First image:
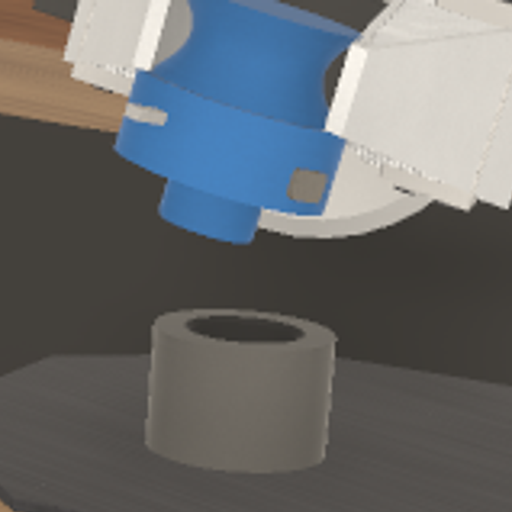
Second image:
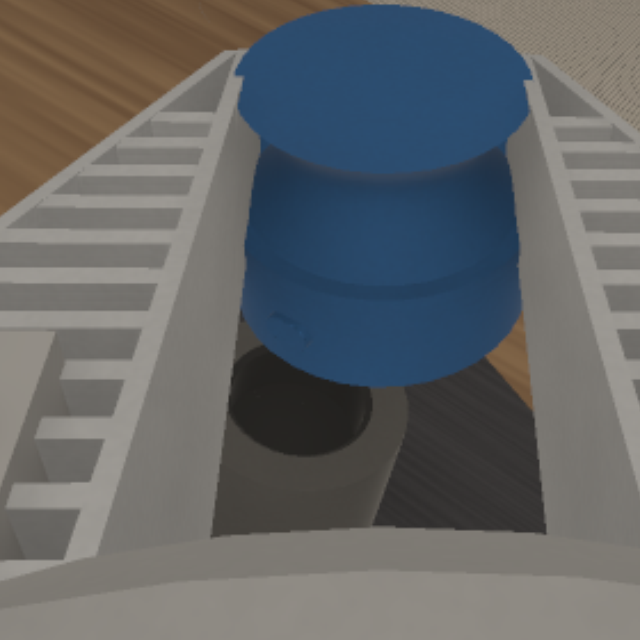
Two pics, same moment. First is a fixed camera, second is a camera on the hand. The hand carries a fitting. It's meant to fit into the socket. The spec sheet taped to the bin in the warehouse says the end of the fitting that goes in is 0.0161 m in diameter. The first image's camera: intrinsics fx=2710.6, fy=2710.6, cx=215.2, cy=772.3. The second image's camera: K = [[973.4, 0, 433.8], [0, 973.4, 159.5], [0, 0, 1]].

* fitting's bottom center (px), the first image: [204, 227]
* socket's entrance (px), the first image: [244, 329]
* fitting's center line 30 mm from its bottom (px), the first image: [259, 47]
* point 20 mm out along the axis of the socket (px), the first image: [254, 208]
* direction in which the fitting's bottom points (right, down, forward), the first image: [-0.29, 0.90, 0.33]
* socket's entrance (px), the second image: [299, 395]
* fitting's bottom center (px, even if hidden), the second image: [382, 316]
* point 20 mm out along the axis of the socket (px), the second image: [327, 287]
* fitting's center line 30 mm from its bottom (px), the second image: [384, 128]
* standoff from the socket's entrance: 16.0 mm
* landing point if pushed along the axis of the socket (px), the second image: [356, 399]
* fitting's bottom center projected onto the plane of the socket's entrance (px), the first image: [197, 324]

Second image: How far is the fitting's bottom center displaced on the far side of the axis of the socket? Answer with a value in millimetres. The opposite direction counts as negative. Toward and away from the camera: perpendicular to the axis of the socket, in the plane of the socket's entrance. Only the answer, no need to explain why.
+1.9

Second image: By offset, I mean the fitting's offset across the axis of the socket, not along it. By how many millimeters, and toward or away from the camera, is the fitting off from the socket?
1.9 mm away from the camera.

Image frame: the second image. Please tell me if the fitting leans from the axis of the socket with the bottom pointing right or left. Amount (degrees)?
right, 11°

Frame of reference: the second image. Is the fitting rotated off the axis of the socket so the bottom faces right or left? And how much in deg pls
right, 11°

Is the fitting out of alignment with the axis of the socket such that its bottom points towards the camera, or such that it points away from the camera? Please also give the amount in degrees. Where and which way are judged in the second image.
away, 5°

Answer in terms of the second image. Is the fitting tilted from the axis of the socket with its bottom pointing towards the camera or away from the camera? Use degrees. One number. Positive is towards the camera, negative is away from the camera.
-5

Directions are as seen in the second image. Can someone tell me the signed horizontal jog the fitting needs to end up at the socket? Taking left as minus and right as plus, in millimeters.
-7.7 mm

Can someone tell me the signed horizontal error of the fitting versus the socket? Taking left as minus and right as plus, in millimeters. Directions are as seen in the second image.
+7.7 mm

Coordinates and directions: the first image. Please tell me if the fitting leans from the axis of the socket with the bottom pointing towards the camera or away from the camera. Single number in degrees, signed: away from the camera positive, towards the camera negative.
-1
